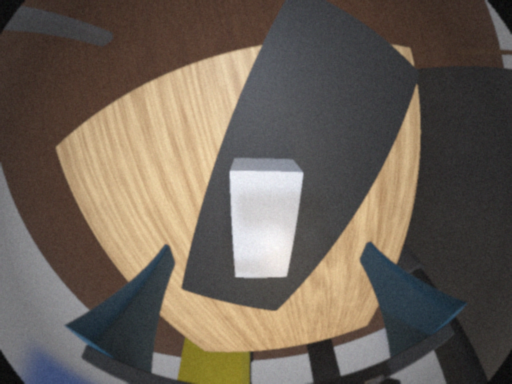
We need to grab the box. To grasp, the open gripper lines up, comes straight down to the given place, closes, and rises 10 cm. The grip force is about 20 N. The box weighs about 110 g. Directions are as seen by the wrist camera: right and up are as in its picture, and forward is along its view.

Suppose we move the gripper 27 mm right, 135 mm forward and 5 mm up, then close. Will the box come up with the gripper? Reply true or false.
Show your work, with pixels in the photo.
Open fingertips: [244, 213] and [323, 212]
Their height above the table: 17 mm
Way in: a finger hits the box at [242, 223].
Answer: false

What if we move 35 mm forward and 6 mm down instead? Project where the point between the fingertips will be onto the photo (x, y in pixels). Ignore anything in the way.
[267, 247]

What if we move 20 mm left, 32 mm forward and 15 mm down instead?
[237, 262]

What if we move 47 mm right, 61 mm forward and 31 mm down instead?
[320, 264]

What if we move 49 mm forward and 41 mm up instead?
[266, 177]

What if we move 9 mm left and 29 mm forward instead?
[254, 242]

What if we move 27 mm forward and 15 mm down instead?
[268, 265]

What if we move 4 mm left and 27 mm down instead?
[263, 305]
